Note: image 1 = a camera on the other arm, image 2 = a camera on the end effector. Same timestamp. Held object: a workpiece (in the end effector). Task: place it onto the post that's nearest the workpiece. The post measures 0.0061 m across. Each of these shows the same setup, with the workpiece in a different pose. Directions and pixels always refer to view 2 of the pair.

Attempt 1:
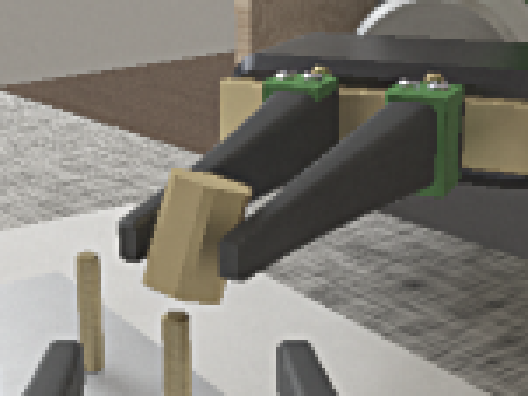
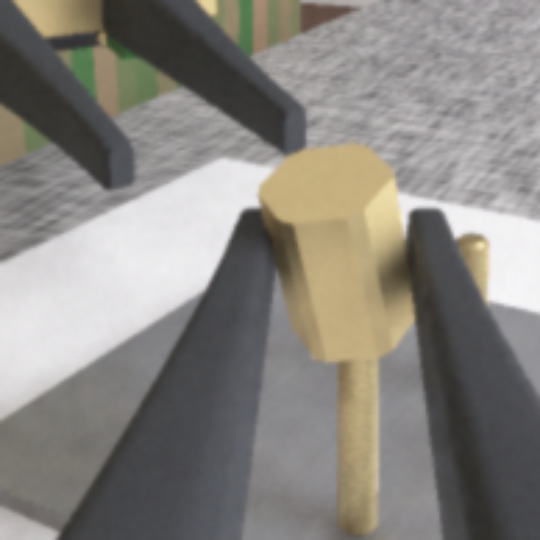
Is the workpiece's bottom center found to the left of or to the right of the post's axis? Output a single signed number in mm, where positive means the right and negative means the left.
0

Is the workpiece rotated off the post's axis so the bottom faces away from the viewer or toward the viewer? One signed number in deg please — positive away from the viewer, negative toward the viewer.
15

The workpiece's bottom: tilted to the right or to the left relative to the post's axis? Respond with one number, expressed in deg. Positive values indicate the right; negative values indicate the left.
10
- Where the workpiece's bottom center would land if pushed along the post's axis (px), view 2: (355,347)

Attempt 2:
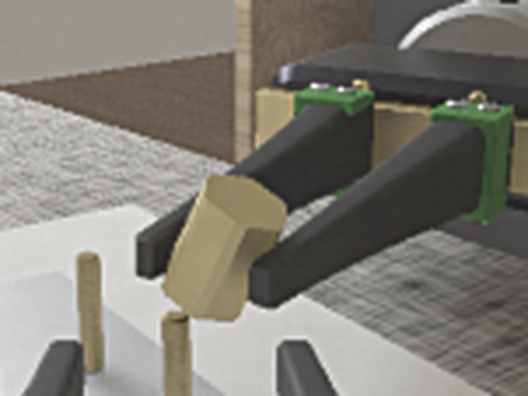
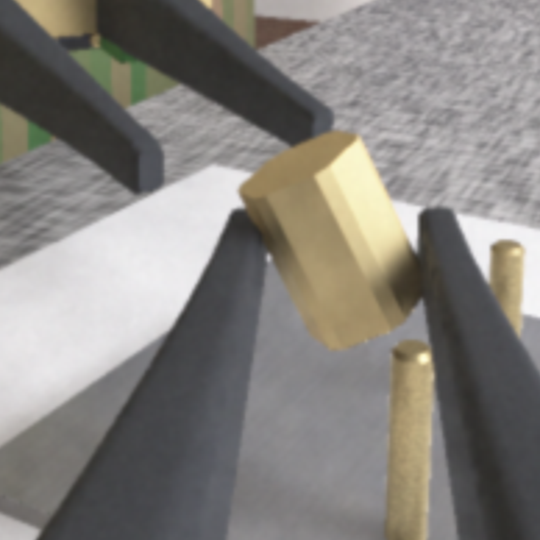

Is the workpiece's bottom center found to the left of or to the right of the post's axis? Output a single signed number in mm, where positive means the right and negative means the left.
-6

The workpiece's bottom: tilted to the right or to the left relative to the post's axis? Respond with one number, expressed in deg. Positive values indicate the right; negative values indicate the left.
26
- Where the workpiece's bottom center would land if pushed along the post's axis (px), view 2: (369,347)

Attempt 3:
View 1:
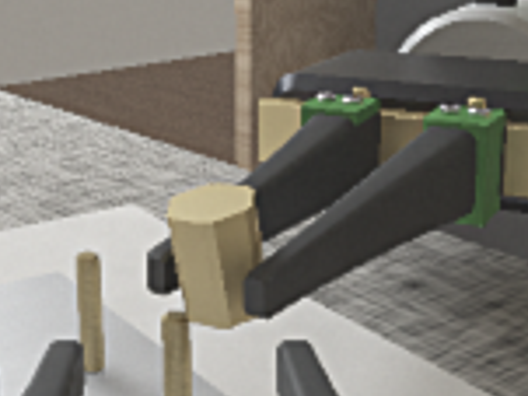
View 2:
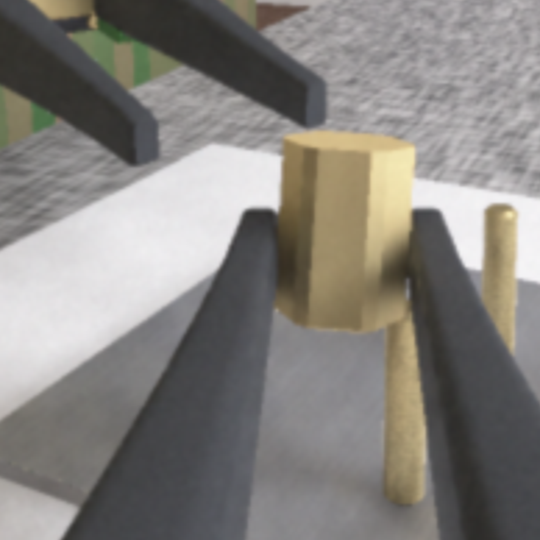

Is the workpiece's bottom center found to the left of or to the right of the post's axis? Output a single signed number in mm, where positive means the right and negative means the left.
-9

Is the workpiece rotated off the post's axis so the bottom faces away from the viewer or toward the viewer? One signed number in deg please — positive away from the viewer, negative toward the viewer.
-10

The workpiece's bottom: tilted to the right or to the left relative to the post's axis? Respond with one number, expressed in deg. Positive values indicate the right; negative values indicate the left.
-3
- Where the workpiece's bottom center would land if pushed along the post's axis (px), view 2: (338,323)

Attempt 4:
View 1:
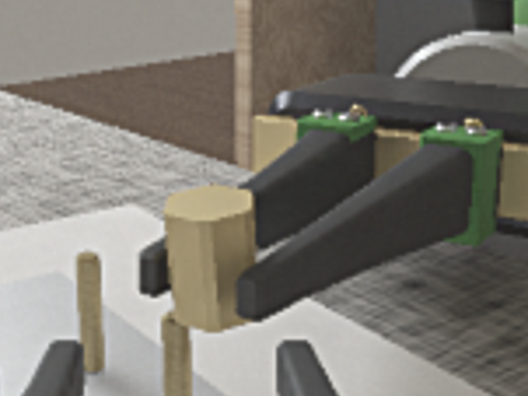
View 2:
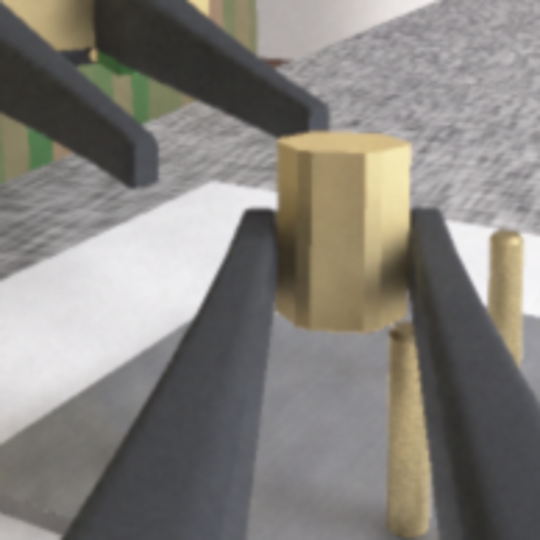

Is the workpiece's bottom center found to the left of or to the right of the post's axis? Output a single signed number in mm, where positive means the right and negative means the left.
-9

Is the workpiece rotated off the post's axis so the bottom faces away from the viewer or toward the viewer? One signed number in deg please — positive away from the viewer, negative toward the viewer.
-6

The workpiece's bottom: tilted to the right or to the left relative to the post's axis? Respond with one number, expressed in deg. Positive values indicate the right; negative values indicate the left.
0
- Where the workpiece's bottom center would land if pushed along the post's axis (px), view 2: (341,329)

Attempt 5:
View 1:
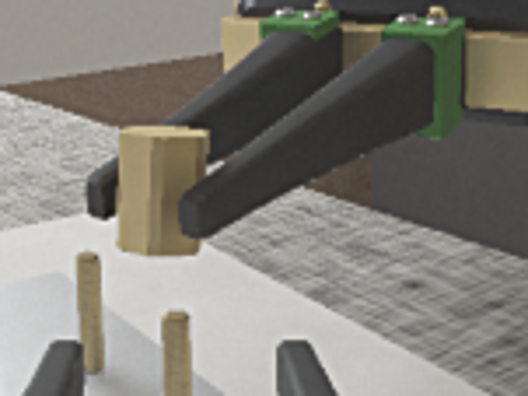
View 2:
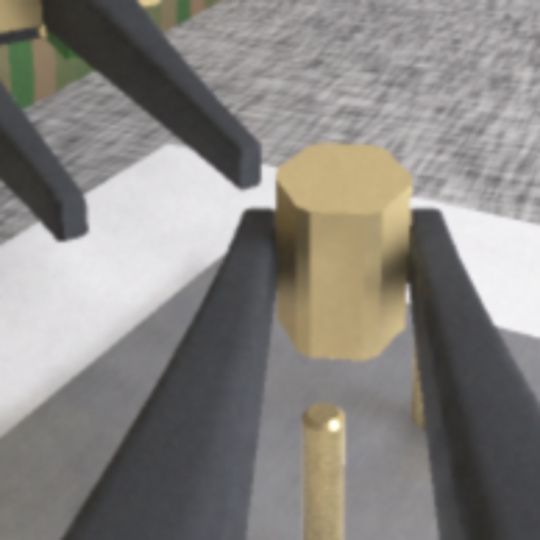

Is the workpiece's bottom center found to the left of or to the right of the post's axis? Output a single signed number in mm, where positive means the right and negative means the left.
2

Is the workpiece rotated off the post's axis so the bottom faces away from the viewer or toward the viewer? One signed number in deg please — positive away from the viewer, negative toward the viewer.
8

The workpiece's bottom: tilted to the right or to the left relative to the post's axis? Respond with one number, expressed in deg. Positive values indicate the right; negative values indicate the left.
0
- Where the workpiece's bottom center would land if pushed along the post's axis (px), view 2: (340,407)
